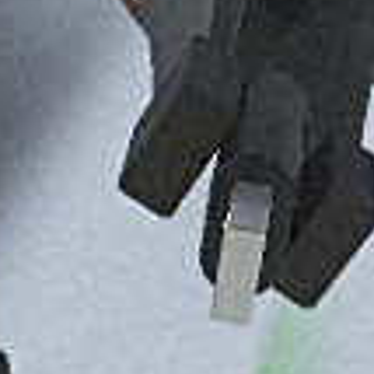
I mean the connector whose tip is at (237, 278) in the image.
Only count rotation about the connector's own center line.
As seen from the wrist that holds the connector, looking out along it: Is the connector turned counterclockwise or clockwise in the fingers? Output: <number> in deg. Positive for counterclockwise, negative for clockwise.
-25
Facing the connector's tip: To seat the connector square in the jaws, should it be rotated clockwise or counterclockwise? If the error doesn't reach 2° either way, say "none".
Clockwise
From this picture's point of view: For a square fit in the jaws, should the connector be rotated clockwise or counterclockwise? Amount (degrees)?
Clockwise, 25°
